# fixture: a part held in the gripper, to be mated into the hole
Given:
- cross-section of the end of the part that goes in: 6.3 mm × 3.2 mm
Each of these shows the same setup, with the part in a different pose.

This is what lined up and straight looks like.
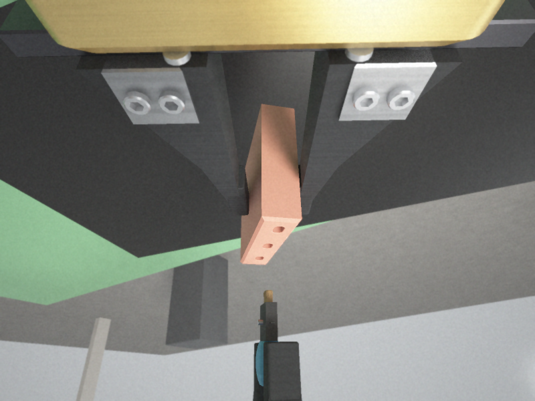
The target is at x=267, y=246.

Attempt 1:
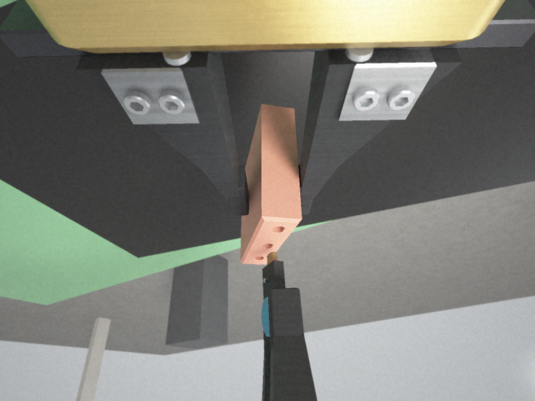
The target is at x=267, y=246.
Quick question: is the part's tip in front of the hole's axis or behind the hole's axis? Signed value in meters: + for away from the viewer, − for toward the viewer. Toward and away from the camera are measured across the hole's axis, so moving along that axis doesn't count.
0.0020
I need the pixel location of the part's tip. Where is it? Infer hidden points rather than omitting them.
x=271, y=254
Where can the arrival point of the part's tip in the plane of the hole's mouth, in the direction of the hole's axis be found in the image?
x=271, y=247

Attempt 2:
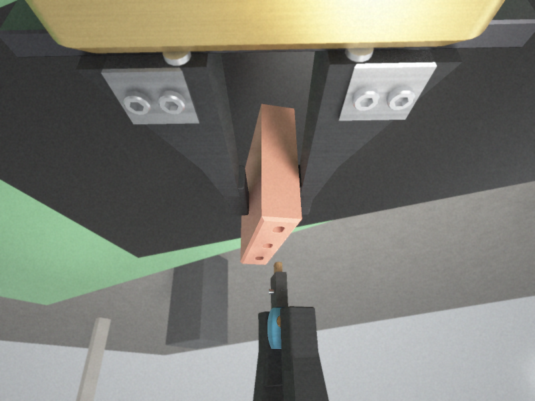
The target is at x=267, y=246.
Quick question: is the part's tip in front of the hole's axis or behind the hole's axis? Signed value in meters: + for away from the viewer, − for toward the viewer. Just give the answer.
0.0010
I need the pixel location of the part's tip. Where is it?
x=277, y=263
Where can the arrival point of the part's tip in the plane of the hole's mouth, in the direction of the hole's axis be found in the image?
x=277, y=246

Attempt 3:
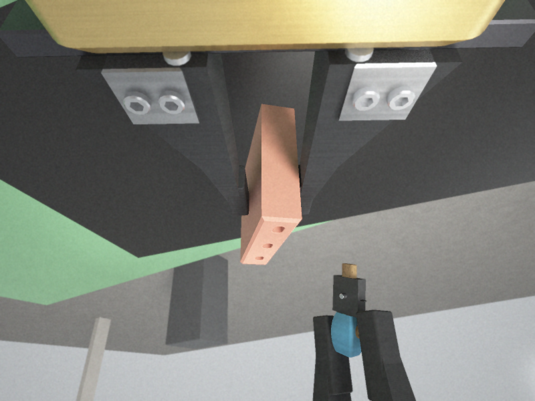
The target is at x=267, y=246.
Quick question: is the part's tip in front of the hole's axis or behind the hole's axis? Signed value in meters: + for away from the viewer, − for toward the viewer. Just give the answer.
-0.0071
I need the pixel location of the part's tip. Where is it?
x=349, y=264
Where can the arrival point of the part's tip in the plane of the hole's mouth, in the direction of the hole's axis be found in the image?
x=345, y=236

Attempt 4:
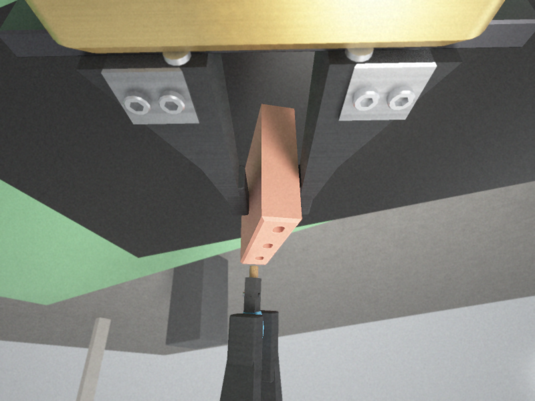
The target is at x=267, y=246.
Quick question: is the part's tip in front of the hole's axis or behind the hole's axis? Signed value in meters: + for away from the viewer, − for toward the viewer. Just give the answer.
0.0026
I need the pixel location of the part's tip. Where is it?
x=254, y=266
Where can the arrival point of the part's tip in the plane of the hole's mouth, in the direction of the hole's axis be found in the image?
x=254, y=248

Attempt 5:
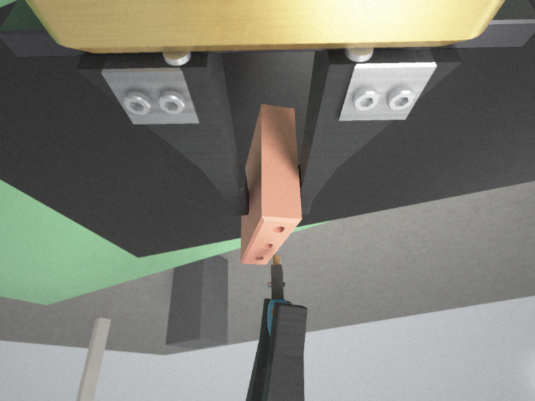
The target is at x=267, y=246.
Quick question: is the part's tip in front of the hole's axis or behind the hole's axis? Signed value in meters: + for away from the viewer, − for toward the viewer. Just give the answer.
0.0017
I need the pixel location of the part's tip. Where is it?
x=276, y=256
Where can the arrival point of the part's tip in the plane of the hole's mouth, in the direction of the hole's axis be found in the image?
x=276, y=247

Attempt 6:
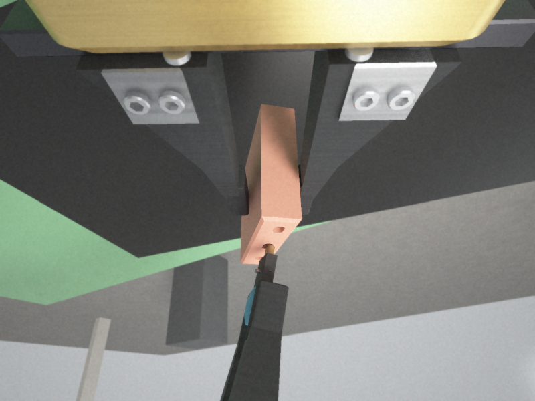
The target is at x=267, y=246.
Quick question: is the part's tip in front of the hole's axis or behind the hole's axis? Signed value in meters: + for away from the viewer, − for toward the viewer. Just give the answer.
0.0002
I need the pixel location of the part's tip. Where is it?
x=270, y=247
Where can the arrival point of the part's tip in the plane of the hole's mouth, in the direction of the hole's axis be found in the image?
x=270, y=246

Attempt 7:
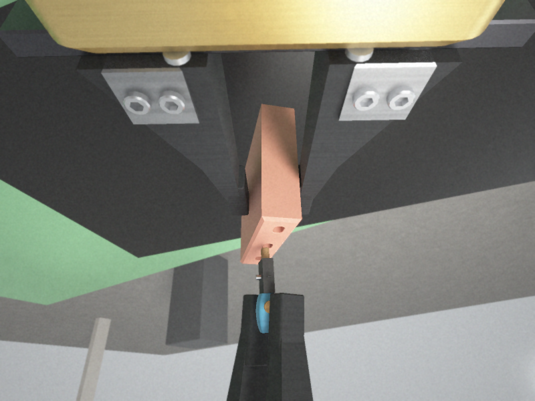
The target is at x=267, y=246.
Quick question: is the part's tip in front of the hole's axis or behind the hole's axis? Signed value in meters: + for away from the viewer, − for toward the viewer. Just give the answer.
-0.0025
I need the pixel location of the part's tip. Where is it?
x=264, y=248
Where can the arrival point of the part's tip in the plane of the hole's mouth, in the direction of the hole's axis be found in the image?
x=264, y=244
